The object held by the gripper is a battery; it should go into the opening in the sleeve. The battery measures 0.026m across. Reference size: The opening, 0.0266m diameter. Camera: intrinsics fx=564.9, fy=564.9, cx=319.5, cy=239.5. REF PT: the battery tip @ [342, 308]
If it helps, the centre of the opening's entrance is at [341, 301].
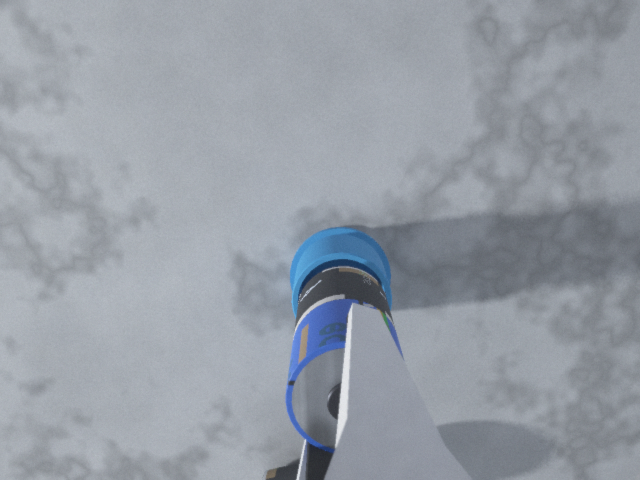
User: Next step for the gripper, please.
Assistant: It's lined up and straight, so push it straight in.
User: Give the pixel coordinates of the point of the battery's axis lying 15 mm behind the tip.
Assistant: [344, 330]
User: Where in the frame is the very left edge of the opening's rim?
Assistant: [297, 304]
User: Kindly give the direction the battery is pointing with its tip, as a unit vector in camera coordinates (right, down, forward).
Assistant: [0.01, -0.25, 0.97]
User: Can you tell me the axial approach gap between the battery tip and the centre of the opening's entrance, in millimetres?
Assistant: 6.7 mm
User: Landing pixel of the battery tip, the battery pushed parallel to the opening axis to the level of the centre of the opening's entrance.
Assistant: [342, 300]
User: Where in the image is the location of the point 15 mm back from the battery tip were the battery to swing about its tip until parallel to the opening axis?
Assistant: [344, 330]
